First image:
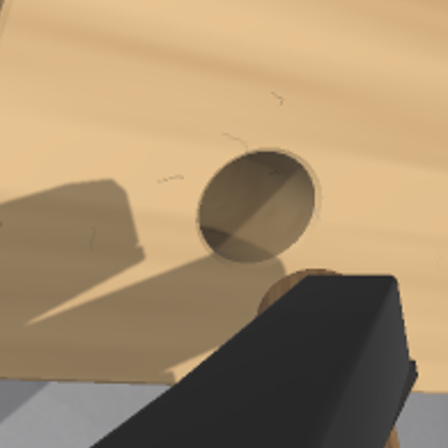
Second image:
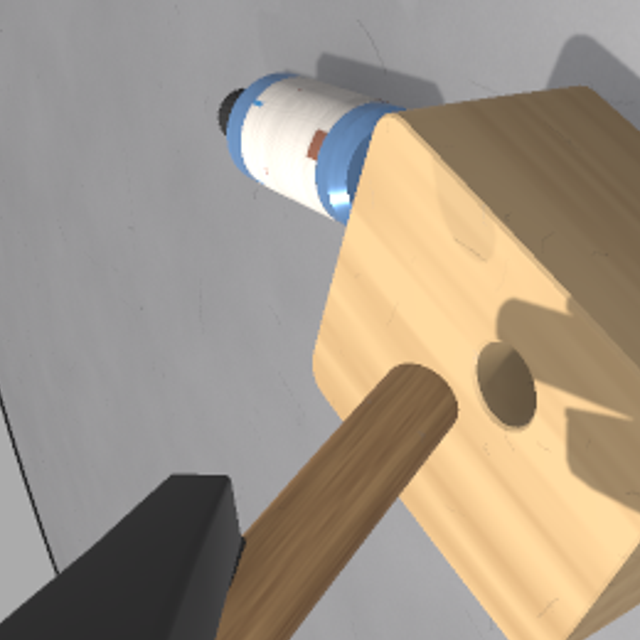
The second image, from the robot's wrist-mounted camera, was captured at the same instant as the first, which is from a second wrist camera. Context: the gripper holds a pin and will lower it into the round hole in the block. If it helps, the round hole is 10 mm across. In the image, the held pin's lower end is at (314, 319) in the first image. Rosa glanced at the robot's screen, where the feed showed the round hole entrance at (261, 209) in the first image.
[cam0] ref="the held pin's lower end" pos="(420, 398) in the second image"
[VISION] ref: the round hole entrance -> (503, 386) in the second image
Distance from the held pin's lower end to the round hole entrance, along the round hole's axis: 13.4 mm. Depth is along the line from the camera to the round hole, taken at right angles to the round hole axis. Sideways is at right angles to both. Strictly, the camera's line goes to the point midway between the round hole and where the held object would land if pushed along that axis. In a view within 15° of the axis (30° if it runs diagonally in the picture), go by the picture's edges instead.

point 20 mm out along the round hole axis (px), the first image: (382, 294)
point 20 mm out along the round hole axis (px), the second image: (353, 444)
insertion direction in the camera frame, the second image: [0.72, -0.30, 0.63]
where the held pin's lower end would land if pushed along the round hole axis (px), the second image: (519, 361)
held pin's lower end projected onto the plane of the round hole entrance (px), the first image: (237, 260)
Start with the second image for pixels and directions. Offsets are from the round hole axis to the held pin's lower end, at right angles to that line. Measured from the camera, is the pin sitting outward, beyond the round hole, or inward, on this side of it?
Inward
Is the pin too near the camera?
Yes
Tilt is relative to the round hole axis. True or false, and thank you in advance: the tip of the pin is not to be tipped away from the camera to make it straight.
True
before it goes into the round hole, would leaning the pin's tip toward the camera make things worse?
no
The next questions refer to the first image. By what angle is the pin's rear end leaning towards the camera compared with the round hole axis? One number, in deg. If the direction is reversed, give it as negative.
22
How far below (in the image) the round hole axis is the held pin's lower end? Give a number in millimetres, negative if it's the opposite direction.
4.5
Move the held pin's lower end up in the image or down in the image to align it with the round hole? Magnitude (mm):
up, 4.5 mm
